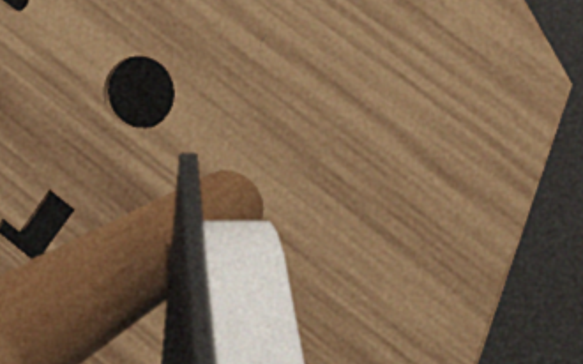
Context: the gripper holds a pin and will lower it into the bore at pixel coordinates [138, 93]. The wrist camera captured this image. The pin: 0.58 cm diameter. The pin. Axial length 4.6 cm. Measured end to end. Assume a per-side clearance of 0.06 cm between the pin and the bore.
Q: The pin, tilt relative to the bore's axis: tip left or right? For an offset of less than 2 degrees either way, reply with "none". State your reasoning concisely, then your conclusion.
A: Tip at (226, 208)
30 mm back along its center line: (89, 291)
If it were straight, that would be at (115, 293)
The difference has a component of 27.1 px left
At about 17.83 px/mm, that's 27.1 / 17.83 = 1.5 mm
Its rear end leans asin(1.5 / 30) = 3° that way, so its tip points right
Answer: Right
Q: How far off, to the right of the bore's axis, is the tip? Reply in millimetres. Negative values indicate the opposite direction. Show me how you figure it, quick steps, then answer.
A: Tip at (226, 208), bore at (138, 93)
Gap along the axis ≈ 23.4 mm
Pushed straight in, it lands at (275, 169)
Its miss has a component of 139.1 px right
Scale that way ≈ 10.5 px/mm
Offset = 139.1 / 10.5 = 13.2 mm
Answer: 13.2
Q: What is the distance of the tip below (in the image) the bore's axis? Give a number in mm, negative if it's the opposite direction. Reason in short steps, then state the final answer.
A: Tip at (226, 208), bore at (138, 93)
Gap along the axis ≈ 23.4 mm
Pushed straight in, it lands at (275, 169)
Its miss has a component of 72.1 px toward the bottom of the picture
Scale that way ≈ 10.68 px/mm
Offset = 72.1 / 10.68 = 6.8 mm
Answer: 6.8
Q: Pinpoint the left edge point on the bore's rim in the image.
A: (103, 92)
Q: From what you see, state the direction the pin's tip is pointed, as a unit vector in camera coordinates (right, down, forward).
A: [0.37, -0.19, 0.91]
